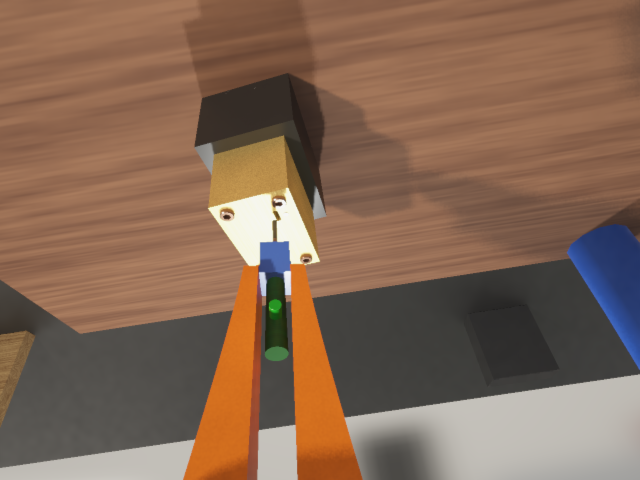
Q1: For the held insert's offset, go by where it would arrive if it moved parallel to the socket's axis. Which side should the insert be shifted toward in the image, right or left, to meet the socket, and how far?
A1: Right, 1 mm

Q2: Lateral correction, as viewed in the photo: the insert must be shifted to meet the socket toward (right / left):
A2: Right

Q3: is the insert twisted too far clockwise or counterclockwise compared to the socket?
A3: clockwise

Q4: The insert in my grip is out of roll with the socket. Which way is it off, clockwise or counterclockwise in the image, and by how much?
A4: Clockwise, by 17°.

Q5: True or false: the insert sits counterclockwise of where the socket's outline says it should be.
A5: False.

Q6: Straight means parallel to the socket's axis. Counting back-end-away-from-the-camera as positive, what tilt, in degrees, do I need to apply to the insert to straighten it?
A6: 3 degrees
